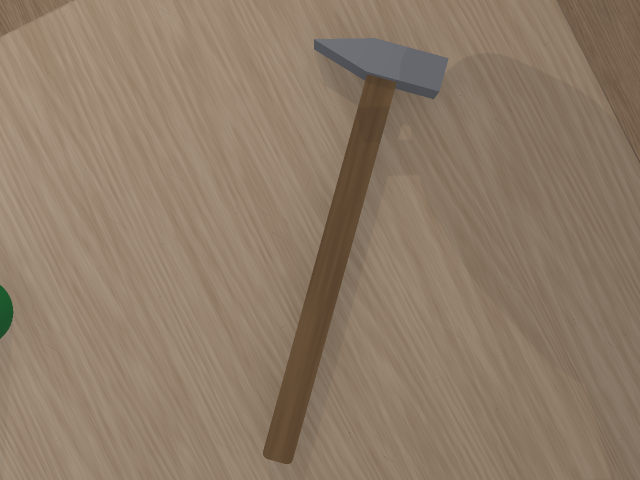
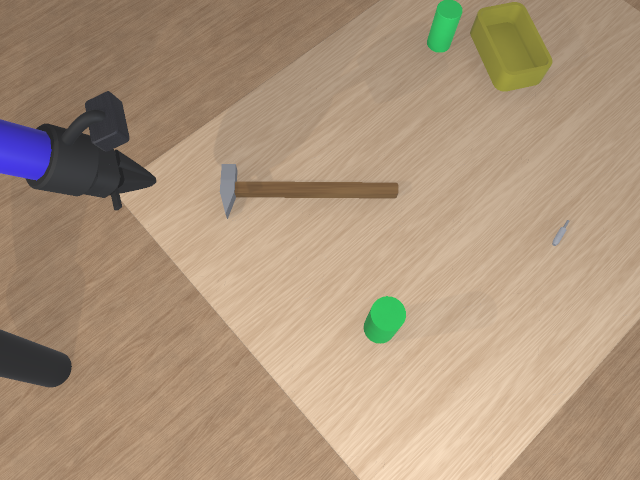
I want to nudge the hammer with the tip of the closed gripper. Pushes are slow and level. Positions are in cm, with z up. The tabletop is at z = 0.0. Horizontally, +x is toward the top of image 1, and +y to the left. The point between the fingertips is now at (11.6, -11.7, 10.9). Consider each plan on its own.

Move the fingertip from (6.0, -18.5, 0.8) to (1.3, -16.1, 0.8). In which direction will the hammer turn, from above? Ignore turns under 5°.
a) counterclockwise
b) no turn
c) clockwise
c

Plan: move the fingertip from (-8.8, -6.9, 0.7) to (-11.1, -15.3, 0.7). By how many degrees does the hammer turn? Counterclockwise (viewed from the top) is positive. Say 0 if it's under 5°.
35

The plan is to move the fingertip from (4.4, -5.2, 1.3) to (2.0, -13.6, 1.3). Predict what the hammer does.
It slides, and turns clockwise by about 20° (seen from above).

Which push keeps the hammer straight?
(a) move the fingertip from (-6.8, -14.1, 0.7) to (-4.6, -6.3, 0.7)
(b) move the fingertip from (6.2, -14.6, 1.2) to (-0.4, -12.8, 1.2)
(b)

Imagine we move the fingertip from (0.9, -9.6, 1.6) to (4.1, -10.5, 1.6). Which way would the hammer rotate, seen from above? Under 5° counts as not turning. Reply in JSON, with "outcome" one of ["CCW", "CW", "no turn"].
{"outcome": "CW"}
